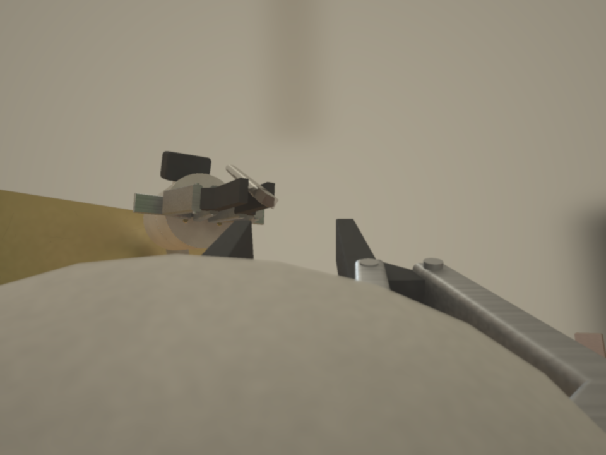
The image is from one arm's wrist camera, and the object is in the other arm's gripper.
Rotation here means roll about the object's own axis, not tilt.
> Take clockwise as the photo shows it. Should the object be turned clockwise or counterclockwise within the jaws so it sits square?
Counterclockwise
